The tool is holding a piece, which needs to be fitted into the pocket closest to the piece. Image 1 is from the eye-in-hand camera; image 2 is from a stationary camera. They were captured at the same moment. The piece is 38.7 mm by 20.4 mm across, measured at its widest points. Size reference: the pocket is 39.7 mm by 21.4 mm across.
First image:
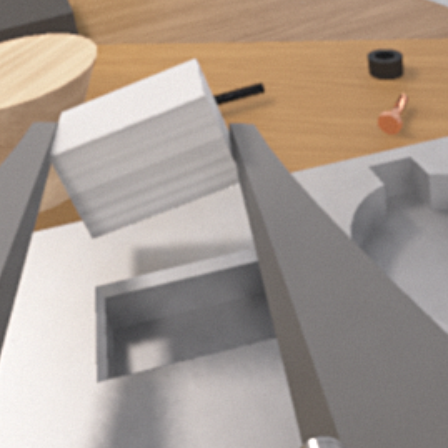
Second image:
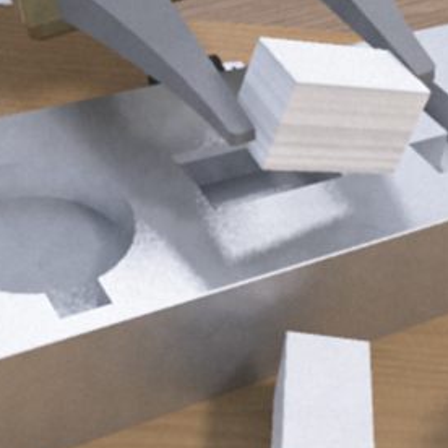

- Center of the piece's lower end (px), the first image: [165, 185]
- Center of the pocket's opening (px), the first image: [190, 306]
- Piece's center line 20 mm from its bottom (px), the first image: [133, 119]
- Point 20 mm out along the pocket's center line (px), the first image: [175, 231]
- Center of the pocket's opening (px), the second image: [263, 164]
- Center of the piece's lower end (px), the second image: [311, 149]
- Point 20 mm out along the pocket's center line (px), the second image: [272, 103]
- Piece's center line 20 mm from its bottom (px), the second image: [339, 80]
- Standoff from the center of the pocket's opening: 18.4 mm
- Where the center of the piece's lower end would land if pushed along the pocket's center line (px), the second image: [300, 206]
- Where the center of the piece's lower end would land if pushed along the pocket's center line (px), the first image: [177, 246]

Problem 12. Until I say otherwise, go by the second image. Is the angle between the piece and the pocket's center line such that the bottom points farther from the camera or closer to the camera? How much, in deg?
Closer, 8 degrees

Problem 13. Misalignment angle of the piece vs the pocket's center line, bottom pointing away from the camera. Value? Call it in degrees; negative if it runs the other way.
-8

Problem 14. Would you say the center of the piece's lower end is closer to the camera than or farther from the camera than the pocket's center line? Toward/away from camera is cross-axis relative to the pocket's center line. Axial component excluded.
Closer

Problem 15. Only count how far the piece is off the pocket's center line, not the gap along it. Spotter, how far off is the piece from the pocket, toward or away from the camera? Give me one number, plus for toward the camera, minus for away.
+15.6 mm

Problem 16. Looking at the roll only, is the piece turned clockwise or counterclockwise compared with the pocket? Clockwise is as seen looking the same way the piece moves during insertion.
Clockwise

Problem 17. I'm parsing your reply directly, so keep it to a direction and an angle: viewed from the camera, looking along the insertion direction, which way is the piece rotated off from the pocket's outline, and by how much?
clockwise 6°

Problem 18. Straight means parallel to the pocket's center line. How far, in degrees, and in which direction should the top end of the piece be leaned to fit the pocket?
11° to the left

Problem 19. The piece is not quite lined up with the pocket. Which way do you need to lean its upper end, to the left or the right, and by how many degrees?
To the left, 11°
